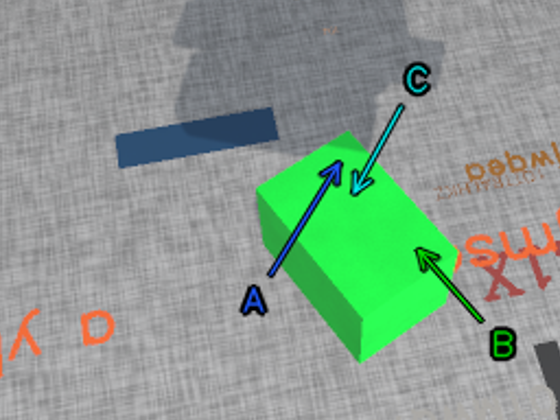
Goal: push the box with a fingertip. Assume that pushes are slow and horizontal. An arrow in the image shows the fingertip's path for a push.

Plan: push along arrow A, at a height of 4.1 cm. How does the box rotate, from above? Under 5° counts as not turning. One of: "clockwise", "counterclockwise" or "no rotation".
clockwise
